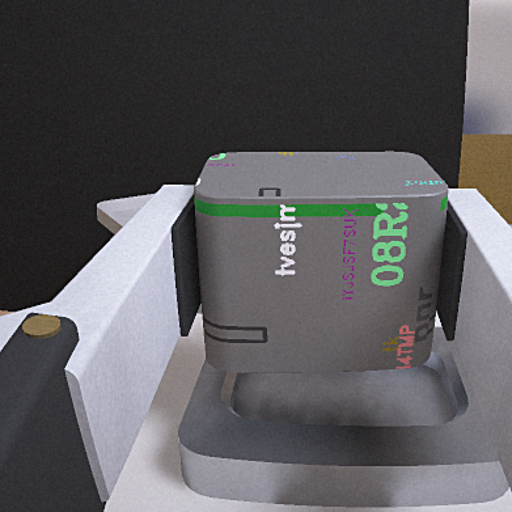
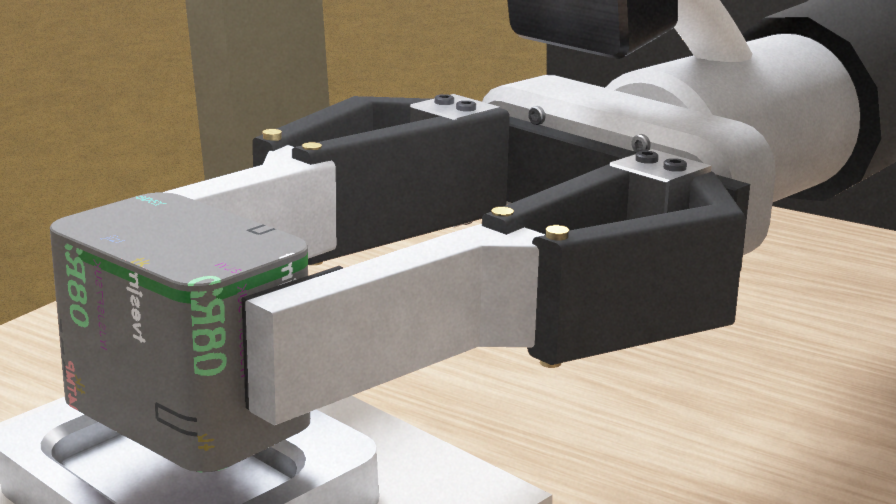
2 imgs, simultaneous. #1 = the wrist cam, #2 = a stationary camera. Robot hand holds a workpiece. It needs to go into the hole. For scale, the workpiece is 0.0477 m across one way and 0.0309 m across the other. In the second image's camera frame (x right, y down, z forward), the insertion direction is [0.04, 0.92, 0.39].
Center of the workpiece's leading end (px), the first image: (316, 332)
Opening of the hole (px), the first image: (344, 375)
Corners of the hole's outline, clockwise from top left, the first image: (246, 334), (439, 340), (466, 418), (224, 412)
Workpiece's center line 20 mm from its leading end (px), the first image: (318, 253)
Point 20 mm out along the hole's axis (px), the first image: (350, 301)
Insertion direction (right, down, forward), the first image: [-0.03, 0.99, 0.14]
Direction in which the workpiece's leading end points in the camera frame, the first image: [0.00, 0.98, 0.20]
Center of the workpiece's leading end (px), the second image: (186, 410)
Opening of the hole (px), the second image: (171, 450)
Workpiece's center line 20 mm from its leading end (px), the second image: (181, 320)
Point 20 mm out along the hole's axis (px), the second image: (160, 365)
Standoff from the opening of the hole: 12.0 mm
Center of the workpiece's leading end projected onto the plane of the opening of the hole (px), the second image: (192, 461)
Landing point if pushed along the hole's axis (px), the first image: (314, 375)

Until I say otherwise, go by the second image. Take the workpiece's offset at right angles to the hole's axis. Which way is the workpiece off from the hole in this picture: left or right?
right

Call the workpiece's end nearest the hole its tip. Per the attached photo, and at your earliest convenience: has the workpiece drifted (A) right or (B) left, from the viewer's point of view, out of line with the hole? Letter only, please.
A

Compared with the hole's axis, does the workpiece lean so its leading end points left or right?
Left

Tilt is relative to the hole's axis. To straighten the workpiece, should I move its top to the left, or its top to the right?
Top to the left

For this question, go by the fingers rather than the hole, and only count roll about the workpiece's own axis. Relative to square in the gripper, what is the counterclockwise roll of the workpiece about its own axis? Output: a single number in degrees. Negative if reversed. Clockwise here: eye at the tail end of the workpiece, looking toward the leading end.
4

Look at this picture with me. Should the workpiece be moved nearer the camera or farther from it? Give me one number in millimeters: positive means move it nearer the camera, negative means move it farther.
-5.7 mm

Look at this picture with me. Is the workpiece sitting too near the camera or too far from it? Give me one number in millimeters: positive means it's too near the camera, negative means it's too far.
+5.7 mm

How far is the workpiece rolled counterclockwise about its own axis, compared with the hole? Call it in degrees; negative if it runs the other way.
5

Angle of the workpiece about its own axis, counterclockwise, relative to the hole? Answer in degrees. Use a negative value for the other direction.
5

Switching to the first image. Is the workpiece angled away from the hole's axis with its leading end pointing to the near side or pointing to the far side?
Far side
